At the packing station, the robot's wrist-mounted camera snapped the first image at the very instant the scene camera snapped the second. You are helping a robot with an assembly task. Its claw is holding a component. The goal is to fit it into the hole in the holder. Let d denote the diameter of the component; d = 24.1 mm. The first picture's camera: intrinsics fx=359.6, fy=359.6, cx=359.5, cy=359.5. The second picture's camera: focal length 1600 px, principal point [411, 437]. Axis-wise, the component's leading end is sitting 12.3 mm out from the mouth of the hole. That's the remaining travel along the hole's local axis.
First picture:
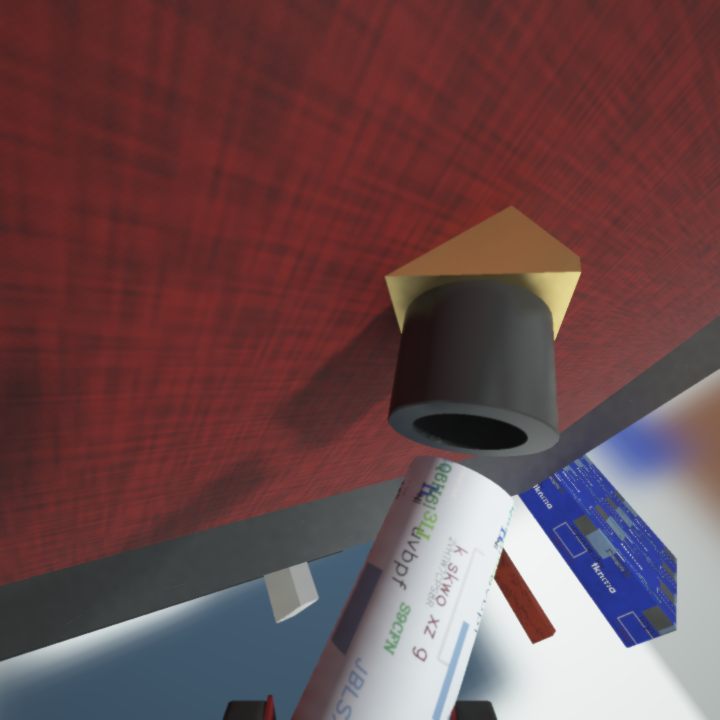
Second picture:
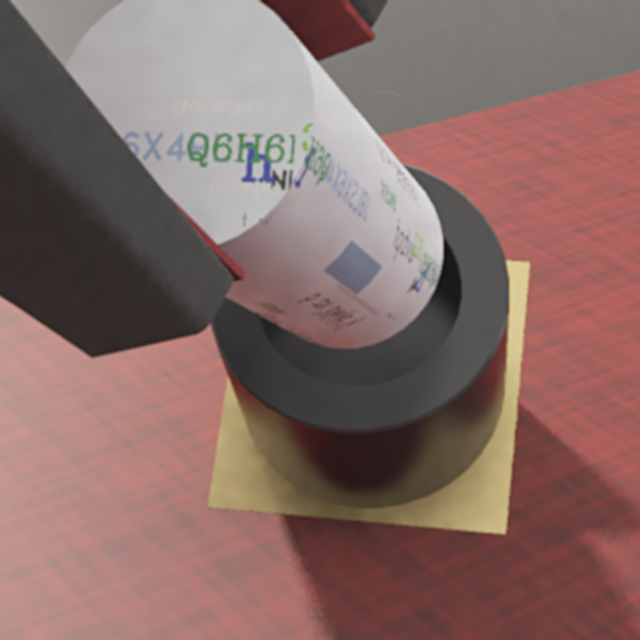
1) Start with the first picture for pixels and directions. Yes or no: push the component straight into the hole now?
No. Swing the component's back end 16 degrees right and 8 degrees away from the camera, pivoting on its tip. Then guide it straight in.

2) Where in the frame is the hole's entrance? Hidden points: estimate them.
[467, 433]

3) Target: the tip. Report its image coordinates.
[460, 484]

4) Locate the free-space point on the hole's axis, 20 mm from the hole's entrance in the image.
[461, 520]

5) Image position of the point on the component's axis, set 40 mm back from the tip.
[382, 684]

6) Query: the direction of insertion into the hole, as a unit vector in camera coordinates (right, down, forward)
[0.19, -0.88, 0.44]

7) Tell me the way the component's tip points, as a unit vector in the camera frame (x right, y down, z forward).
[0.48, -0.75, 0.45]

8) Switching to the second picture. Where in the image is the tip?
[347, 252]

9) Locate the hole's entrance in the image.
[358, 290]

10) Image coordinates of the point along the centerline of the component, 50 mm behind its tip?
[219, 147]

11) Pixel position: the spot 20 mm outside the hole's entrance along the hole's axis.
[347, 218]

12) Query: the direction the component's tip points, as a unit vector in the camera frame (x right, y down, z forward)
[0.20, 0.08, 0.98]

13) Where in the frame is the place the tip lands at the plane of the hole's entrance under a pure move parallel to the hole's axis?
[354, 295]

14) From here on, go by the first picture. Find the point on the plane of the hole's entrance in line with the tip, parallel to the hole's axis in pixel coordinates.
[463, 432]

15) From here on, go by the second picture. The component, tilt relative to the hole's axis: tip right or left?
Right

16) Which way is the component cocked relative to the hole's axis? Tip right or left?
Right

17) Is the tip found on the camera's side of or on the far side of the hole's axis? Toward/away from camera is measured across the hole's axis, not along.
Camera's side

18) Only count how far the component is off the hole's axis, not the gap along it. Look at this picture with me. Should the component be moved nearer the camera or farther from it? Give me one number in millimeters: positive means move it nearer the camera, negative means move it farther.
-1 mm

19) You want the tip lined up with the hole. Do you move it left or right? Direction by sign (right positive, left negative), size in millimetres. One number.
1

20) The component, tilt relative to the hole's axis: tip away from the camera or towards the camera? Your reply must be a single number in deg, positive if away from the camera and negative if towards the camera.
14

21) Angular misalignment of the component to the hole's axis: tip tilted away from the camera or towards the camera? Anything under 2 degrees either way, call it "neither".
Away
